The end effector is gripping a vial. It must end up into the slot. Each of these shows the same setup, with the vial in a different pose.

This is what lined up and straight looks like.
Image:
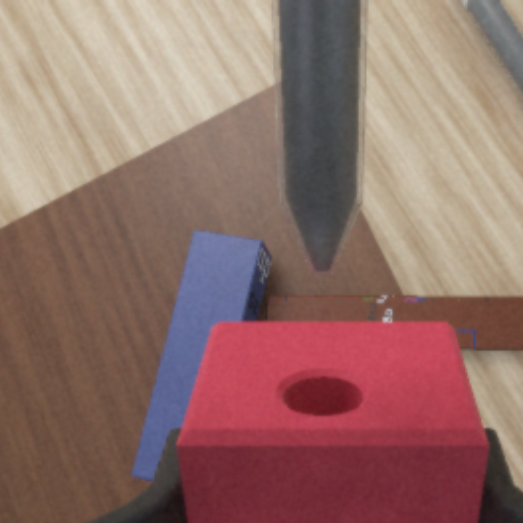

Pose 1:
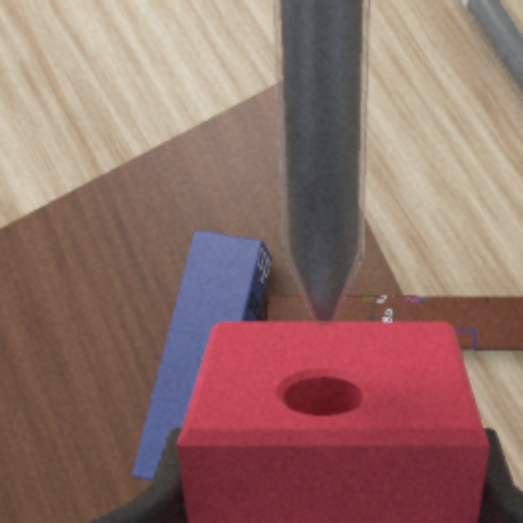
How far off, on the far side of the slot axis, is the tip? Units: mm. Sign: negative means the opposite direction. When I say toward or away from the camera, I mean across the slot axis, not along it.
-0.3
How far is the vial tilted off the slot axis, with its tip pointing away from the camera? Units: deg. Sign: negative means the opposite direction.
0.0
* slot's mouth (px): (323, 390)
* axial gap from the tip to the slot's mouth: 12.0 mm

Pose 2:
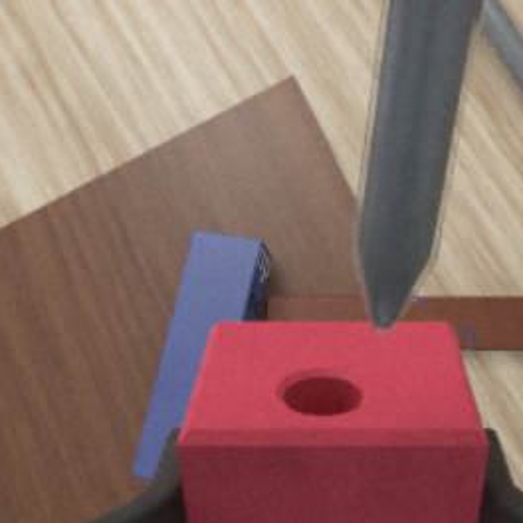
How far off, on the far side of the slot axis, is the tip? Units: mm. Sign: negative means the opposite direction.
-9.9
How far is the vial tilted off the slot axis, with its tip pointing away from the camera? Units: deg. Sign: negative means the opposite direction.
-8.2
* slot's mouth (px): (323, 390)
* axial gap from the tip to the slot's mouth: 15.2 mm

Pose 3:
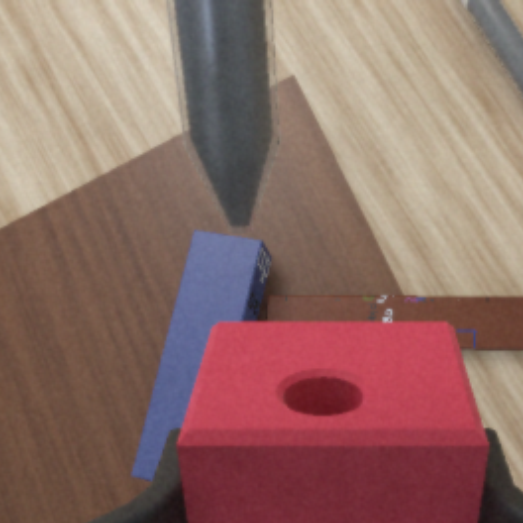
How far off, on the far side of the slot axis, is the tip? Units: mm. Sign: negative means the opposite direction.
-8.9
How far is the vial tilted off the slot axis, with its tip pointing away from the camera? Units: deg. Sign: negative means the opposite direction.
-2.8
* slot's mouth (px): (323, 390)
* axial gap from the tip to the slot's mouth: 28.9 mm

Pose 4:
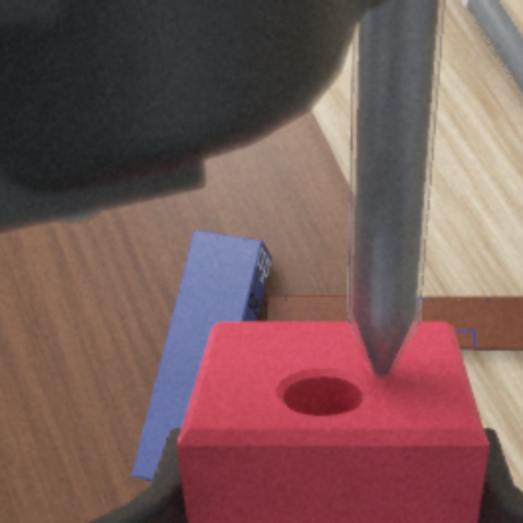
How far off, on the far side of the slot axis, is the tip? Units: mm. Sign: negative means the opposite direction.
+4.8
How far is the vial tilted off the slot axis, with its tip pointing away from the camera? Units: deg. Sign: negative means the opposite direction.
+0.2
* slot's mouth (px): (323, 390)
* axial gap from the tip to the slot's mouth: 0.2 mm

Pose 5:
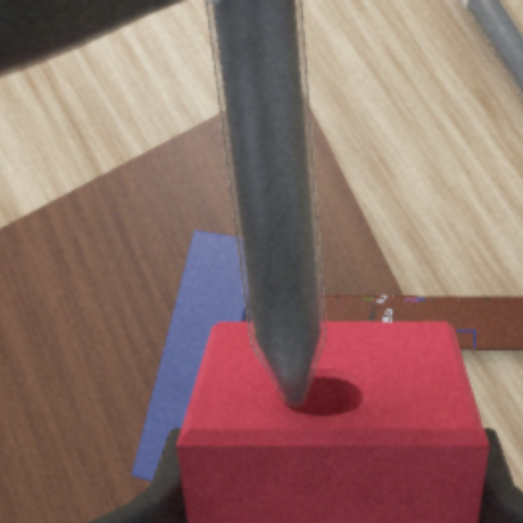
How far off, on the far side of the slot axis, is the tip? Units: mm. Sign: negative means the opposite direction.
-4.0
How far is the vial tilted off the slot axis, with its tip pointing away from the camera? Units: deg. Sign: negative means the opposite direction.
-4.8
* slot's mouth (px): (323, 390)
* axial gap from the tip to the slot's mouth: 0.3 mm
